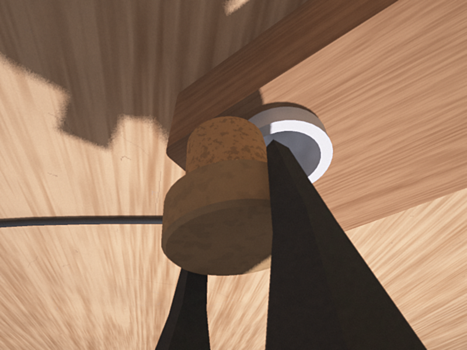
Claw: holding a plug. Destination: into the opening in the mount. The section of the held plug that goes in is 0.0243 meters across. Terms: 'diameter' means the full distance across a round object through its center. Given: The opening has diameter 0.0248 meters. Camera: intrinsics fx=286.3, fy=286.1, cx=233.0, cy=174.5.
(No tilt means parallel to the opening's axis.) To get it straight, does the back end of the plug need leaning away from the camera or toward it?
Toward the camera
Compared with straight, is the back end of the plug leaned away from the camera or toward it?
Away from the camera
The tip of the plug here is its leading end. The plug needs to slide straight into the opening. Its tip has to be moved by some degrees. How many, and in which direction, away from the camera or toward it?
4 degrees, away from the camera.
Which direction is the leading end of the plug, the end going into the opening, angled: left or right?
left
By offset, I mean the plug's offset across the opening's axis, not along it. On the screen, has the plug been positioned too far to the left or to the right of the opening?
It has been positioned too far to the left.
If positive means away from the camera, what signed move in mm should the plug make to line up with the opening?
+11.0 mm
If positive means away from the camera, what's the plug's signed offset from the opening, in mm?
-11.0 mm
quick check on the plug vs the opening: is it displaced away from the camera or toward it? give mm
toward the camera, 11.0 mm
